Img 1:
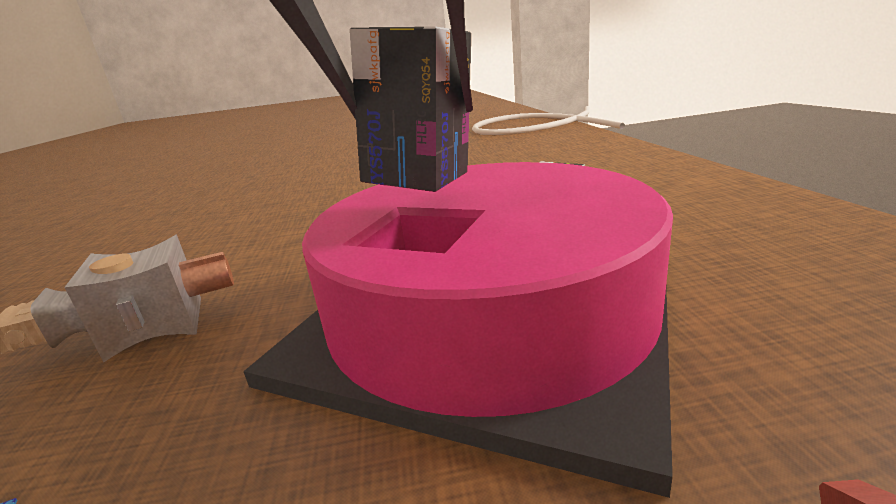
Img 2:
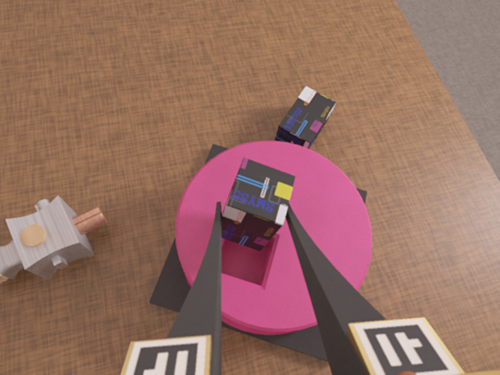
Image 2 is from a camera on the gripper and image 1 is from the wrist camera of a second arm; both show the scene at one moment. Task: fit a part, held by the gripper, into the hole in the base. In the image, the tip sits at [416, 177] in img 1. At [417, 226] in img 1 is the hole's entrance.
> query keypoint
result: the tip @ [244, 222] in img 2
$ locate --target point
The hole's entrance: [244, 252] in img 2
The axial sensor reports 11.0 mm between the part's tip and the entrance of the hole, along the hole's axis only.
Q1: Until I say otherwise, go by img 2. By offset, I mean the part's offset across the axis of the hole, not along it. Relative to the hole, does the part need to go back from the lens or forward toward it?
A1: Forward toward the lens, 12.6 mm.
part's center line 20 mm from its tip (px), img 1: [415, 109]
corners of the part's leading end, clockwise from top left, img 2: [229, 194], [271, 209], [260, 251], [214, 235]
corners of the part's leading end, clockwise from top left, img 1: [360, 182], [400, 165], [467, 172], [436, 192]
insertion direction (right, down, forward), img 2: [-0.09, 0.41, 0.91]
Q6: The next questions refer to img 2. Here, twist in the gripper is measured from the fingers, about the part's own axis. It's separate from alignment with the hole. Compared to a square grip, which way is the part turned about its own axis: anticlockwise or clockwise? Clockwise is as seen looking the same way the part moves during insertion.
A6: clockwise
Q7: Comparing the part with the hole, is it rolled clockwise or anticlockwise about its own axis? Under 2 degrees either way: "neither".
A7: neither
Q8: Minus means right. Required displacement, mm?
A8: -4.4 mm
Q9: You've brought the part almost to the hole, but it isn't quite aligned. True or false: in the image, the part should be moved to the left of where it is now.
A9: False
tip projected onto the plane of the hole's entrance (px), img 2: [242, 228]
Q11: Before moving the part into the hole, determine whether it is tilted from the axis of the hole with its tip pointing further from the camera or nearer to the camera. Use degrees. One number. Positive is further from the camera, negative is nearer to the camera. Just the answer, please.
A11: -2.8
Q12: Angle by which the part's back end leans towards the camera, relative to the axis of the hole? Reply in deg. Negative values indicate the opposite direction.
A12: -2.8
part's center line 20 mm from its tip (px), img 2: [252, 208]
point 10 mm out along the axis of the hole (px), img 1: [412, 193]
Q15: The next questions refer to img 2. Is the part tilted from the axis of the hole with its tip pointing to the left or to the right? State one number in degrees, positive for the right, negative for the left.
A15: -6.3
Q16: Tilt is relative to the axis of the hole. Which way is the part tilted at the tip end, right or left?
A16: Left
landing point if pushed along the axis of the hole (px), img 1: [420, 211]
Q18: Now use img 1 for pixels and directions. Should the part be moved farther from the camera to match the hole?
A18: No
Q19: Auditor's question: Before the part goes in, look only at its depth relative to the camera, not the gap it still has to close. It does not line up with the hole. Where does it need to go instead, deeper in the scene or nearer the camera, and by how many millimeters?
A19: Nearer the camera, 13.2 mm
